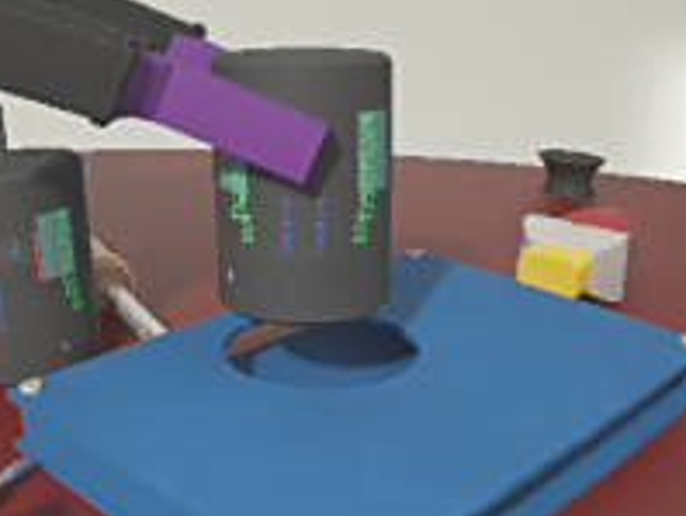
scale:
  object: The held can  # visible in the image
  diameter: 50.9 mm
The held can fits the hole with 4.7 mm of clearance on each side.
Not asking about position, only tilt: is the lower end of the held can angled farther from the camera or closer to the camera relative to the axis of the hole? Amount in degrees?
closer, 1°
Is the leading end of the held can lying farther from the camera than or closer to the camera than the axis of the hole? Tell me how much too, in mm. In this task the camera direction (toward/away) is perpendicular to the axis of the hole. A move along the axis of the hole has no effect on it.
Hard to tell from this view: somewhere between 1 mm closer and 11 mm farther. I'd look again from closer, or from another side.
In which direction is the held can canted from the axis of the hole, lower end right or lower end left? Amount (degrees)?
0°
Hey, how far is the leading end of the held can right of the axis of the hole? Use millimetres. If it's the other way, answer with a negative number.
-5
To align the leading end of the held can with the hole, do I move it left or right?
right
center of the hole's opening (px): (321, 345)
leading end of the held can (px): (304, 299)
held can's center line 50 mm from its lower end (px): (302, 133)
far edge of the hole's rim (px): (320, 310)
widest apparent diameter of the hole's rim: 198 px
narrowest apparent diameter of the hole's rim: 78 px
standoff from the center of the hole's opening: 14 mm
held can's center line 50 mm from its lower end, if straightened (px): (300, 134)
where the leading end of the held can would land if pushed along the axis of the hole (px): (304, 343)
